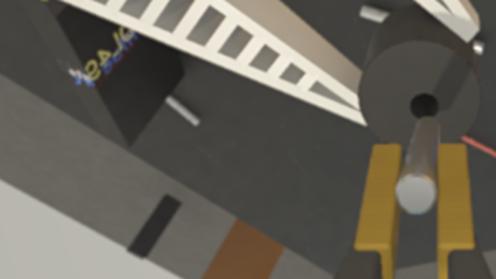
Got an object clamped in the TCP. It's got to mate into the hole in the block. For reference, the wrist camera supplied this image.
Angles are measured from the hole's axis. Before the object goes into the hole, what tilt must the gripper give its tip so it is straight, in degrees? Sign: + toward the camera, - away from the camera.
+19°
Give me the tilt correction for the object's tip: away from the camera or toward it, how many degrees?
Toward the camera, 19°
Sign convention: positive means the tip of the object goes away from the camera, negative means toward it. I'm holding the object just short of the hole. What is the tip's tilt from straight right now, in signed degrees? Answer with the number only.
19
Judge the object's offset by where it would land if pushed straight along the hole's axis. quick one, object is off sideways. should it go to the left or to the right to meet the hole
to the left
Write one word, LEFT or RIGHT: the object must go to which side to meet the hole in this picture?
LEFT
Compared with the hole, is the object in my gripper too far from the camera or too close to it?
It's too far from the camera.
